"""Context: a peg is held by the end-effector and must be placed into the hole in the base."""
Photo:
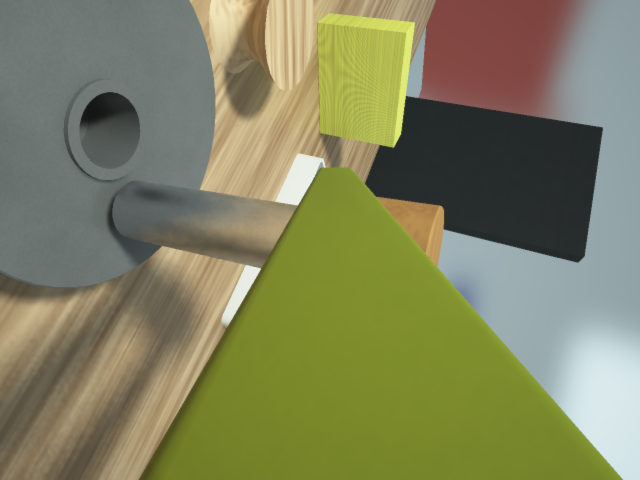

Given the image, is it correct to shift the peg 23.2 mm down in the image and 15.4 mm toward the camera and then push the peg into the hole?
No. That move goes the wrong way. Tilt the peg's rear end 5° down in the image and 4° away from the camera, pivoting on its tip. Shift the peg 23.2 mm up in the image and 15.4 mm toward the camera. Then guide it straight in.
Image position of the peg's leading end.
[137, 209]
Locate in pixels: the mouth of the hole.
[112, 131]
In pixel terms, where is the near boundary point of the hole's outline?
[80, 119]
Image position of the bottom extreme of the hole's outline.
[103, 168]
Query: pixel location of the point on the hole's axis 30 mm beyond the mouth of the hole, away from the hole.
[190, 149]
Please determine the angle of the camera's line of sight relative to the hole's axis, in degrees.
45°
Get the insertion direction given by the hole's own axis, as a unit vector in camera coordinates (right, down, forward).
[-0.92, -0.26, 0.29]
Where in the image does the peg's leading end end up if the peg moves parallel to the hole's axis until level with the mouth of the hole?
[129, 207]
